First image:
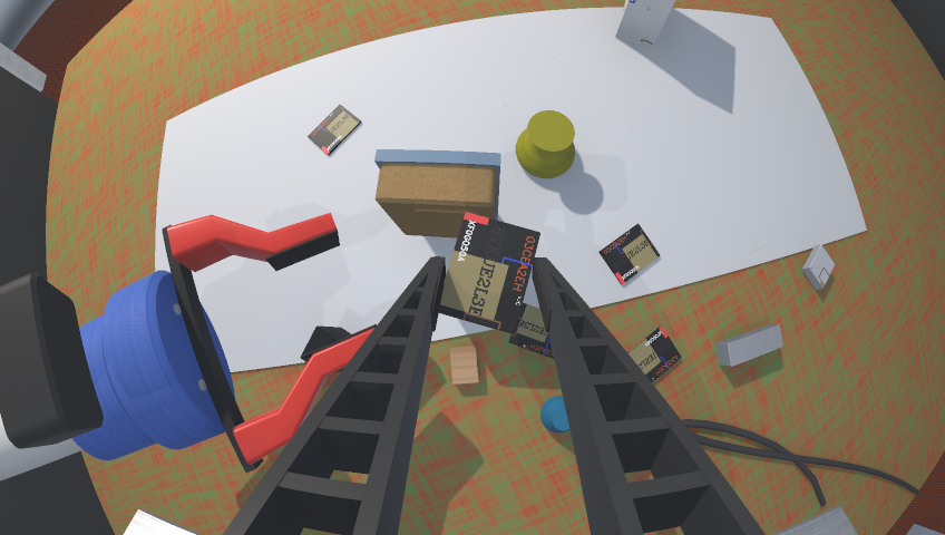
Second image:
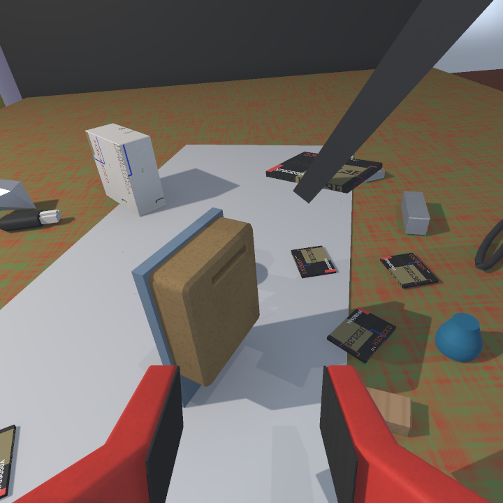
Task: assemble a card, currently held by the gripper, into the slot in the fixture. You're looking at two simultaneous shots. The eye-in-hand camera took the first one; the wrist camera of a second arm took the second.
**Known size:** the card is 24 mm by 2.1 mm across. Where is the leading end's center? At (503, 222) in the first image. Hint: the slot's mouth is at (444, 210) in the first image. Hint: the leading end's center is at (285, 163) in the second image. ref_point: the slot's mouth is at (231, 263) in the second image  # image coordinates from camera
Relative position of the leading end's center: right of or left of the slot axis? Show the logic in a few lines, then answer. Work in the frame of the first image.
Leading end at (503, 222), slot at (444, 210)
Gap along the axis ≈ 13.8 mm
Pushed straight in, it lands at (505, 181)
Its miss has a component of 57.4 px right
Scale that way ≈ 2.76 px/mm
Offset = 57.4 / 2.76 = 20.8 mm
So: right

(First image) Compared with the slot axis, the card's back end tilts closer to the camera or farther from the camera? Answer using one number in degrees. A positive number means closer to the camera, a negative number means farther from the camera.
2

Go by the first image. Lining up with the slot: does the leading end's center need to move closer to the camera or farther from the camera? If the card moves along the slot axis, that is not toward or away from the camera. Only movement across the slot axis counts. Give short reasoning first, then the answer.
The first image: leading end at (503, 222), slot at (444, 210)
The second image: leading end at (285, 163), slot at (231, 263)
Let g be the gap along the axis, d the offset away from the first image's camera, and s the offset to the right in the first image
s ≈ 20.8 mm
In the first image it looks 1.9 mm out along the axis: 0.96 g + 0.3 d - 0.02 s = 1.9
In the second image it looks -41.6 mm across the axis (down is positive): 0.79 d - 0.62 s = -41.6
Solving: g = 13.8 mm, d = -36.3 mm
So: farther

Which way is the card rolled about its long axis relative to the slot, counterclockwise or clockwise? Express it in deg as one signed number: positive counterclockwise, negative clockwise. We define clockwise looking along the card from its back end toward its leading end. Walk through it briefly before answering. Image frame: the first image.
Across its leading end, its midline runs from (465, 212) to (540, 233)
Matched to the slot, that would run from (465, 213) to (540, 232)
So it's rolled about 2° clockwise
So: -2
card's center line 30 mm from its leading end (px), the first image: (476, 316)
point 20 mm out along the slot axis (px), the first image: (440, 258)
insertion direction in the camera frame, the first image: [0.08, -0.98, 0.16]
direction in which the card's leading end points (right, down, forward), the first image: [0.28, -0.94, 0.20]
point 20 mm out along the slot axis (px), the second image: (276, 276)
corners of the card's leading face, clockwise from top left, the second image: (265, 170), (303, 151), (304, 156), (265, 176)
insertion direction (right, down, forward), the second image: [-0.87, -0.23, 0.44]
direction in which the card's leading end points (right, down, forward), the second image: [-0.75, -0.29, 0.60]
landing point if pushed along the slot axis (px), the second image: (253, 159)

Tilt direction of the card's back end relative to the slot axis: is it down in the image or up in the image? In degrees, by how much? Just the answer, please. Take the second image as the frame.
down, 4°
